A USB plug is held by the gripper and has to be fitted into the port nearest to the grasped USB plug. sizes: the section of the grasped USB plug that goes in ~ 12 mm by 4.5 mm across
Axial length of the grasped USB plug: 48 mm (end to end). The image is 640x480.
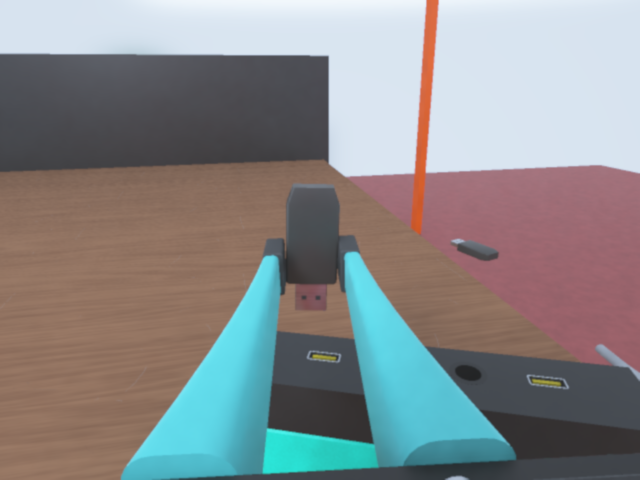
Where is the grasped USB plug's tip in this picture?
(310, 308)
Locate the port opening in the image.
(324, 356)
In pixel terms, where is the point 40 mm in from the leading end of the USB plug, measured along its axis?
(312, 208)
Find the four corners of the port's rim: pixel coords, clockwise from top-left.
(310, 351), (339, 354), (337, 361), (308, 358)
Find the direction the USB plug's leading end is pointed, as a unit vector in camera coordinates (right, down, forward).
[-0.03, 0.94, 0.33]
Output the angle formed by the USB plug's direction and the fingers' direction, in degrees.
91°
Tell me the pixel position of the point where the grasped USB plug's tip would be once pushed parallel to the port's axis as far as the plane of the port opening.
(311, 358)
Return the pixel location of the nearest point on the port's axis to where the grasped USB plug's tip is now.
(323, 306)
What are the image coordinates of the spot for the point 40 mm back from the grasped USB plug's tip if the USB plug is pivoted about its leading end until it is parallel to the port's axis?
(308, 208)
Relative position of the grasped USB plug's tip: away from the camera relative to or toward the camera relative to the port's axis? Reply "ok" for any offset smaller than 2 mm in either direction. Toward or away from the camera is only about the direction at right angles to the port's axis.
ok
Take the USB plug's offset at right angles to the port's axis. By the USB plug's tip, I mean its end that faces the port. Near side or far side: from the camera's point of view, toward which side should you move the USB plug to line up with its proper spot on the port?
Far side
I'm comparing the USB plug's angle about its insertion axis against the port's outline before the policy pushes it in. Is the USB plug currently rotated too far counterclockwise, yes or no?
Yes.
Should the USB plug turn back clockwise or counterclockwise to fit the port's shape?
clockwise
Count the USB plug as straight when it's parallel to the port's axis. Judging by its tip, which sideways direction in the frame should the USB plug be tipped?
Right
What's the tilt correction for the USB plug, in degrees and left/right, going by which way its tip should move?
2° right
